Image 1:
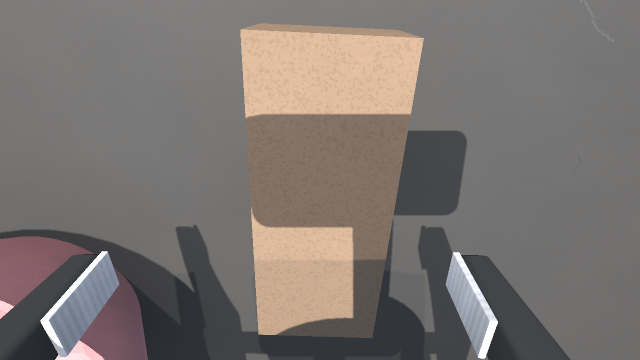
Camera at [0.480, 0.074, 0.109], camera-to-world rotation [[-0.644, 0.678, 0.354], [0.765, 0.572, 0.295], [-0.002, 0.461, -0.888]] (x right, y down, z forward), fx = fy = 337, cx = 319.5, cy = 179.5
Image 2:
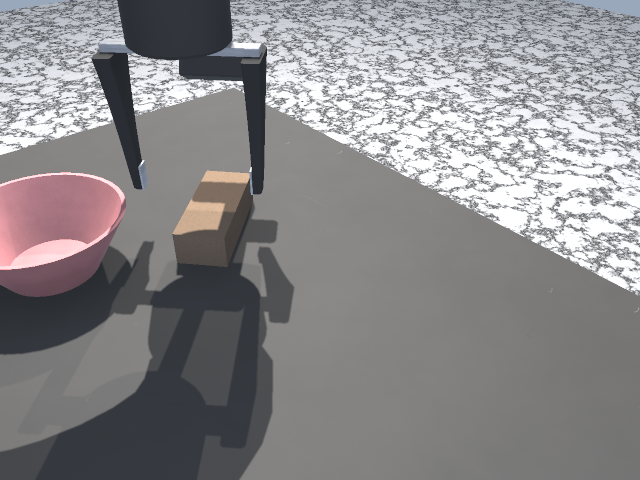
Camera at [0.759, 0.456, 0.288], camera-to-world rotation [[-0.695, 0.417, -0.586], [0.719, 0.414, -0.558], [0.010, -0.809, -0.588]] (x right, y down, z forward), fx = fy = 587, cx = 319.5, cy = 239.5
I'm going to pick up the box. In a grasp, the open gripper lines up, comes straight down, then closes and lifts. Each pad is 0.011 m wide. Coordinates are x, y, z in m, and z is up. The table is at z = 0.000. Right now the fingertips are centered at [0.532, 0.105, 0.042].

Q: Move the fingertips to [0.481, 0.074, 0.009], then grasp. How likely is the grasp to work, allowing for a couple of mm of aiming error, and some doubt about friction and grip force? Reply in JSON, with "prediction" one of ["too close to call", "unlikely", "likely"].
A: {"prediction": "too close to call"}
